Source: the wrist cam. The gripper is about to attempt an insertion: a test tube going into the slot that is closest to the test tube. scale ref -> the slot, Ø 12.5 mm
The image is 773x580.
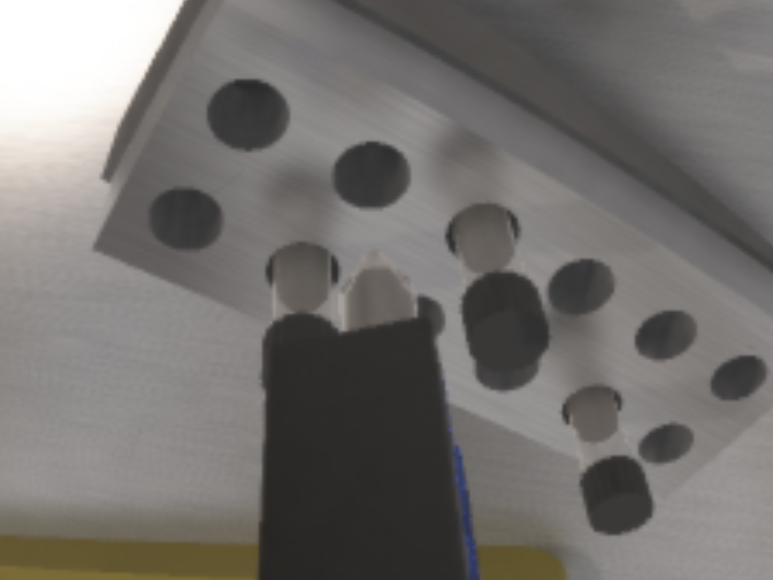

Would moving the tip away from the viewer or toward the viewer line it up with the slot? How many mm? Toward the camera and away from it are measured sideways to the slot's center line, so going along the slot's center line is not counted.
1.3 mm away

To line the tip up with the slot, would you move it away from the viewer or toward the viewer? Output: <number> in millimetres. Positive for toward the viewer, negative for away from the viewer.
-1.3

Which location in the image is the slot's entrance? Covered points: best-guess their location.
(371, 176)

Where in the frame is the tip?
(374, 257)

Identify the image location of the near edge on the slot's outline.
(368, 142)

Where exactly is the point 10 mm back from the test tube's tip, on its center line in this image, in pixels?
(378, 303)

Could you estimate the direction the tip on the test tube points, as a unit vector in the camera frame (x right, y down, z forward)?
[0.00, -0.69, 0.72]

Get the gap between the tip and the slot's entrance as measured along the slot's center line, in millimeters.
23.4

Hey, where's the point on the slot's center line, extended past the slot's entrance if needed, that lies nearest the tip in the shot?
(380, 264)

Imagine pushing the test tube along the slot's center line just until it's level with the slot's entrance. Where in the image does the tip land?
(365, 170)

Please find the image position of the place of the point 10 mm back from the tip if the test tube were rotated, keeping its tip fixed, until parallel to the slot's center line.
(378, 303)
